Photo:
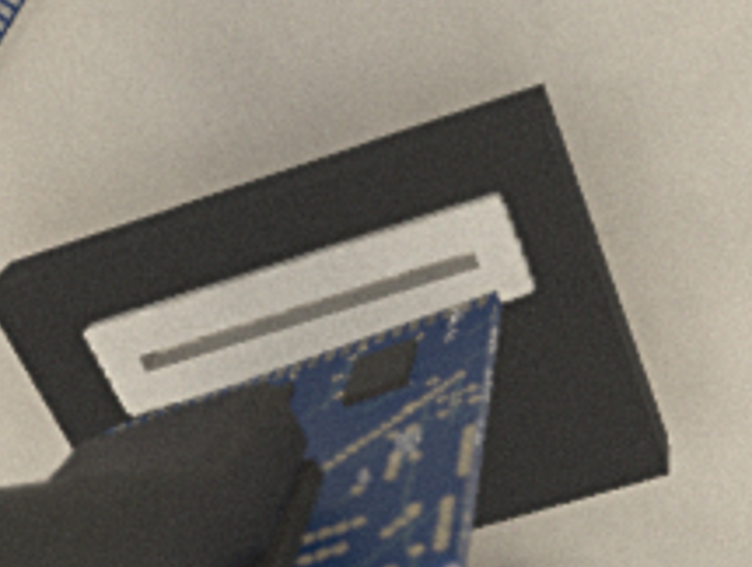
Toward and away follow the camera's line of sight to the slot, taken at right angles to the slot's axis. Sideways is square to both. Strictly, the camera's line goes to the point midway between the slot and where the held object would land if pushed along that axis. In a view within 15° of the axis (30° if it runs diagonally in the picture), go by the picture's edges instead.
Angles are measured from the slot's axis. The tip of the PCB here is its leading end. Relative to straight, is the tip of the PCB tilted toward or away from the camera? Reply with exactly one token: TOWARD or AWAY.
AWAY
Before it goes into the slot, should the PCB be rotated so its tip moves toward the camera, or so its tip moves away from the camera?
It should be rotated so its tip moves toward the camera.
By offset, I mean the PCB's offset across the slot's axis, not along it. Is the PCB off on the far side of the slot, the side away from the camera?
No
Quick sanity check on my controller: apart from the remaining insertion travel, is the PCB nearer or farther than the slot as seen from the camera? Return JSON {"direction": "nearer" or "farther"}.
{"direction": "nearer"}
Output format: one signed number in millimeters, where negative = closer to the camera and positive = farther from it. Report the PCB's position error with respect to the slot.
-9.2
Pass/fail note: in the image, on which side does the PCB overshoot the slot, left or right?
Right
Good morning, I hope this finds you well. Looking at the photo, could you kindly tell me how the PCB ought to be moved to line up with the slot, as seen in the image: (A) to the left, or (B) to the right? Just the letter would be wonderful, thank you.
A
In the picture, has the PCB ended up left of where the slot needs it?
No
